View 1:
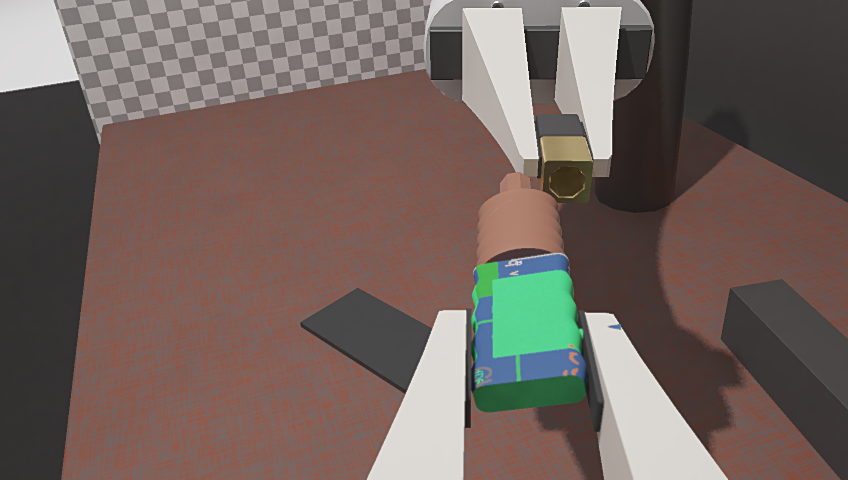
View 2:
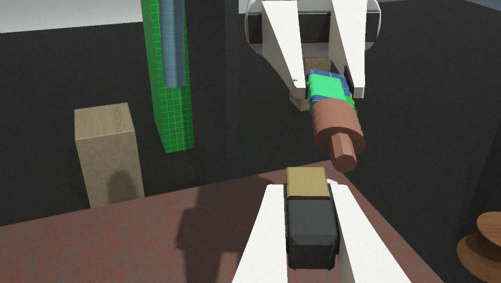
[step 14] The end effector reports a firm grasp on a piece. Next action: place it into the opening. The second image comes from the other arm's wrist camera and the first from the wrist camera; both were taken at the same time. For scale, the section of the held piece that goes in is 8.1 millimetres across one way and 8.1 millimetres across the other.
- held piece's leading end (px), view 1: [515, 185]
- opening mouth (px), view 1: [567, 182]
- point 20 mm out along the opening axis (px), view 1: [575, 218]
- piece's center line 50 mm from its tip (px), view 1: [522, 294]
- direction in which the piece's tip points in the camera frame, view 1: [0.08, -0.52, 0.85]
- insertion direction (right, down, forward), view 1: [0.06, -0.53, 0.84]
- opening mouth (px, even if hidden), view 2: [304, 182]
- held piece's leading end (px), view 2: [344, 163]
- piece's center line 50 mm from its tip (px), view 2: [331, 102]
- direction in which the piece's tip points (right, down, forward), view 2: [-0.07, 0.52, -0.85]
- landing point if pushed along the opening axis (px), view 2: [348, 176]
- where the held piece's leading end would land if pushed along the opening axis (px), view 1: [514, 172]
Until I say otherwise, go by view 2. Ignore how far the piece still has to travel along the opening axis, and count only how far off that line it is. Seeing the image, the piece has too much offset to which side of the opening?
The right
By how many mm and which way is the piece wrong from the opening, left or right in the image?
15.0 mm right
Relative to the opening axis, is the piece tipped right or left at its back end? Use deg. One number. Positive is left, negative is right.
-1
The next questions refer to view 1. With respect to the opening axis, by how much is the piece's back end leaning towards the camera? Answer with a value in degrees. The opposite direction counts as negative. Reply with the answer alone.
1
